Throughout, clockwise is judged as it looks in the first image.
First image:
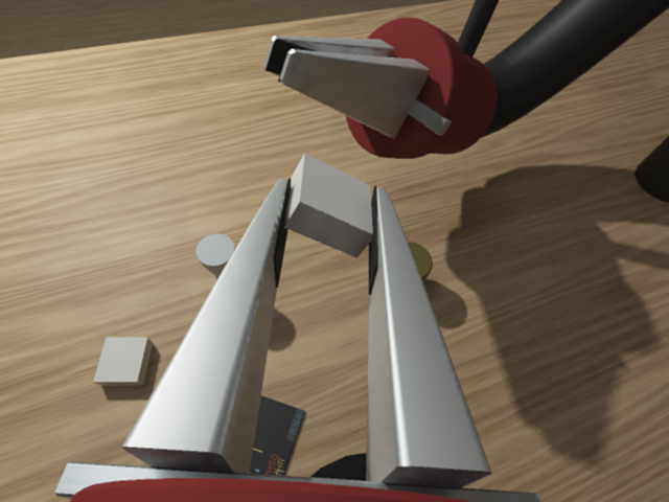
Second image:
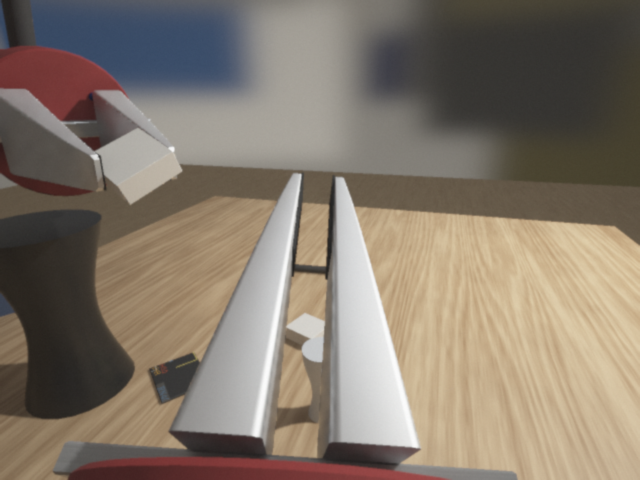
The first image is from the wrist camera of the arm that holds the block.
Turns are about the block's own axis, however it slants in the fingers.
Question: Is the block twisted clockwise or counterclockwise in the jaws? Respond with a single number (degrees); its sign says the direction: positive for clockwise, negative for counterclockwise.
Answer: +25

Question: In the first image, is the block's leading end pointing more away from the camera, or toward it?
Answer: Away
